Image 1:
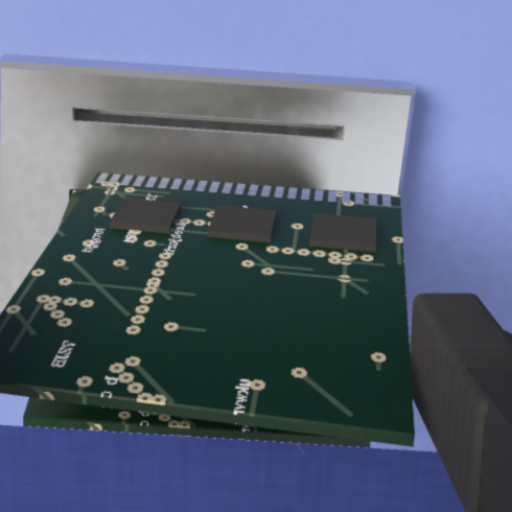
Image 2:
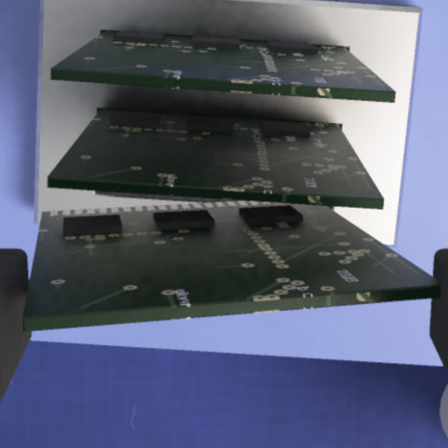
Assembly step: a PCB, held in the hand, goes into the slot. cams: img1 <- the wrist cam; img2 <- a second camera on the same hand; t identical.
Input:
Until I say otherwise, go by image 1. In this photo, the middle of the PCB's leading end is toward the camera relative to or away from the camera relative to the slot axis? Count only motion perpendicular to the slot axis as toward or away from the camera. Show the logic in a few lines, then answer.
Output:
Image 1: leading end at (244, 187), slot at (208, 123)
Image 2: leading end at (182, 208), slot at (214, 196)
Let g be the gap along the axis, d the offset away from image 1's camera, and s the offset to the right in image 1
s ≈ 4.7 mm
In image 1 it looks 10.3 mm out along the axis: 0.27 g + 0.96 d - 0.05 s = 10.3
In image 2 it looks 2.2 mm out along the axis: 0.31 g - 0.94 d + 0.17 s = 2.2
Solving: g = 20.4 mm, d = 5.2 mm
=> Away
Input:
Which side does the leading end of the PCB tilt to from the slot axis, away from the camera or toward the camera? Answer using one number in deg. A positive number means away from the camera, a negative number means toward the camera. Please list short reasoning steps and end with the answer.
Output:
Leading end at (244, 187)
50 mm back along its center line: (177, 401)
If it were straight, that would be at (272, 359)
The difference has a component of 38.8 px away from the camera
At about 8.72 px/mm, that's 38.8 / 8.72 = 4.4 mm
Its tail end leans asin(4.4 / 50) = 5° that way, so its leading end points toward the camera
=> -5
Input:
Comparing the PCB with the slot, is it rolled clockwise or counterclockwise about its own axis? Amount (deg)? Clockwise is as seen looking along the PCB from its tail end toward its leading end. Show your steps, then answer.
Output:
Across its leading end, its midline runs from (101, 176) to (396, 199)
Matched to the slot, that would run from (100, 167) to (395, 208)
So it's rolled about 4° counterclockwise
=> Counterclockwise, 4°
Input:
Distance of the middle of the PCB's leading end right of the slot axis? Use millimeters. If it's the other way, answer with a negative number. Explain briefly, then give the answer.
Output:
Leading end at (244, 187), slot at (208, 123)
Gap along the axis ≈ 20.3 mm
Pushed straight in, it lands at (237, 148)
Its miss has a component of 26.1 px right
Scale that way ≈ 5.61 px/mm
Offset = 26.1 / 5.61 = 4.7 mm
=> 4.7
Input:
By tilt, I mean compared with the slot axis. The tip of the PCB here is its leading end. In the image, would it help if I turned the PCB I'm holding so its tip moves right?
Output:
No
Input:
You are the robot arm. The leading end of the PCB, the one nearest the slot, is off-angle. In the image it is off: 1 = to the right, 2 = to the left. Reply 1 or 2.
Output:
1
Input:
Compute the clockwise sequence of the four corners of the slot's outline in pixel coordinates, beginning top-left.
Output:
(73, 108), (343, 126), (342, 138), (73, 120)
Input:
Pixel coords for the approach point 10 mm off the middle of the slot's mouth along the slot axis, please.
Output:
(209, 140)
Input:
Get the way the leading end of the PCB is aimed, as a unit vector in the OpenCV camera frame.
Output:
[0.19, -0.36, 0.91]
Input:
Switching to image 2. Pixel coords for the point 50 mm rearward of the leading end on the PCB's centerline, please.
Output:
(242, 303)
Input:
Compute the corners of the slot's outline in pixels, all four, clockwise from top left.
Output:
(95, 183), (334, 199), (333, 210), (94, 194)
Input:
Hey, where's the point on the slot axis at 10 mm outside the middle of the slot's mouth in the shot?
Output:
(213, 213)
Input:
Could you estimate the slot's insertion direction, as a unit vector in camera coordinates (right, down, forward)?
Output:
[0.00, -0.17, 0.99]
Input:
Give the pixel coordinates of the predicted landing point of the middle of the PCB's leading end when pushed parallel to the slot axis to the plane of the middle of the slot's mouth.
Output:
(188, 174)
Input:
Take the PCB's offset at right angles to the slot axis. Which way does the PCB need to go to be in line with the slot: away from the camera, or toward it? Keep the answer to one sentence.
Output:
It needs to go away from the camera.
